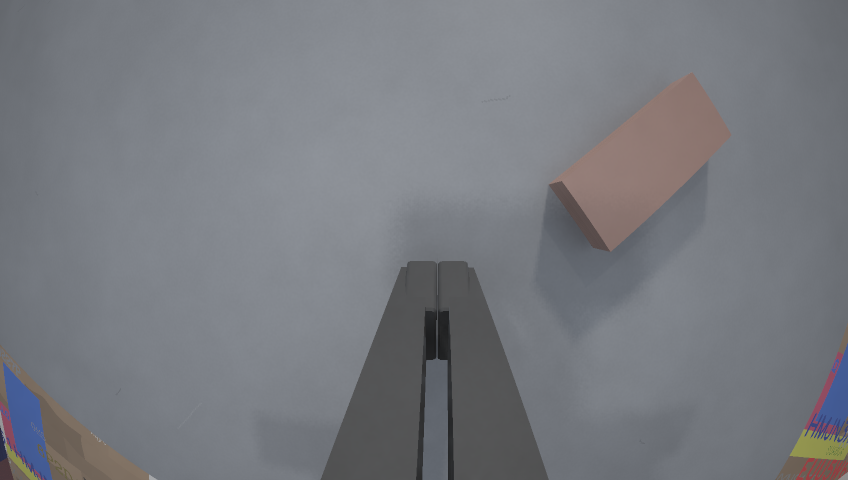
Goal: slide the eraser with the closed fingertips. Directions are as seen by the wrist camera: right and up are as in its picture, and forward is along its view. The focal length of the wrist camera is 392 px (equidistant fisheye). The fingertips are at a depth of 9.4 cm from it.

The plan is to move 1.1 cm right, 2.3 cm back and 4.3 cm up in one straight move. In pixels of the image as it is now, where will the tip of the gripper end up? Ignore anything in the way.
[498, 78]

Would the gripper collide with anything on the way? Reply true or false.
false

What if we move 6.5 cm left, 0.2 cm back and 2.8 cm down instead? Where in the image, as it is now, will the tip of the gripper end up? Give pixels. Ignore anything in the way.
[200, 380]
